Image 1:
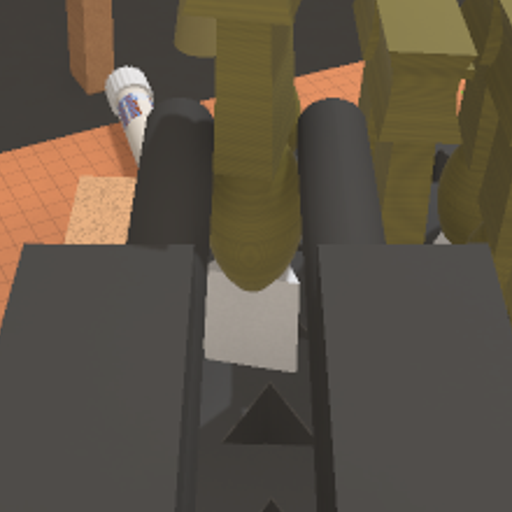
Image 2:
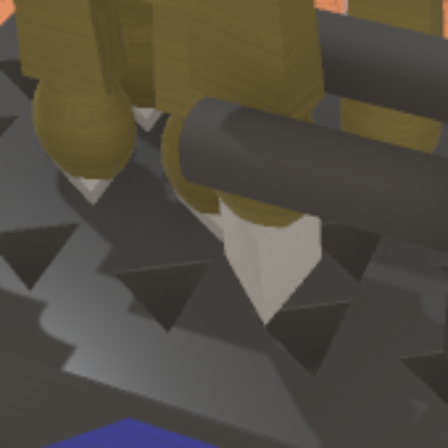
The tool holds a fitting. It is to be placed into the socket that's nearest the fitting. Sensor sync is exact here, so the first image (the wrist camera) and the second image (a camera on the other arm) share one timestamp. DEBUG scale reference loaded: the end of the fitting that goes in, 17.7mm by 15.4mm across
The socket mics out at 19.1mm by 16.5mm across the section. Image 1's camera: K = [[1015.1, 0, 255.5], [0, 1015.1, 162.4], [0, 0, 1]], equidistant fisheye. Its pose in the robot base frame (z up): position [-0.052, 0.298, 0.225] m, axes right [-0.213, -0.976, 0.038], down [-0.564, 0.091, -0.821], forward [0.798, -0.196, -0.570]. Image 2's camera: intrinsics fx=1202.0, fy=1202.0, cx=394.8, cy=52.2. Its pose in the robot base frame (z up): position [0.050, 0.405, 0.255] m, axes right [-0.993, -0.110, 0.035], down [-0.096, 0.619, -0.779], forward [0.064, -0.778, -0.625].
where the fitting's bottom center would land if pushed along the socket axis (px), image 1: [252, 401]
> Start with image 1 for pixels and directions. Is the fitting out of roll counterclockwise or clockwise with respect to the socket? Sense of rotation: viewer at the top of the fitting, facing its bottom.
clockwise
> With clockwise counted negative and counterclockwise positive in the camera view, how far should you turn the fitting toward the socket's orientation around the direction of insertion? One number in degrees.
+12°
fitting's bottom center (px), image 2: [270, 281]
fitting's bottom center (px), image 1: [255, 348]
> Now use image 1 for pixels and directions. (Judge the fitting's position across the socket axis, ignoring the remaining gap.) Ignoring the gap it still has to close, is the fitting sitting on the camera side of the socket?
No
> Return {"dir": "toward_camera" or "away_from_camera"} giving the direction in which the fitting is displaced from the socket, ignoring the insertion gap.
{"dir": "away_from_camera"}
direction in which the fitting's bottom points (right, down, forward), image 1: [0.00, 0.82, 0.57]
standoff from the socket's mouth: 15.7 mm
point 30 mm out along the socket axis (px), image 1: [278, 313]
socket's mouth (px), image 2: [306, 329]
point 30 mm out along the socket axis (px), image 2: [304, 221]
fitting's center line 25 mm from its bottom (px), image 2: [264, 187]
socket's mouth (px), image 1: [270, 422]
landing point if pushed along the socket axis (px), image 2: [273, 335]
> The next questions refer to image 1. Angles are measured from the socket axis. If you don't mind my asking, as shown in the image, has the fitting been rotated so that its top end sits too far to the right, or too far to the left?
Its top end sits 2° too far to the left.
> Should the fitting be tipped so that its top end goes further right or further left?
right
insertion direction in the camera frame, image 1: [-0.04, 0.82, 0.57]
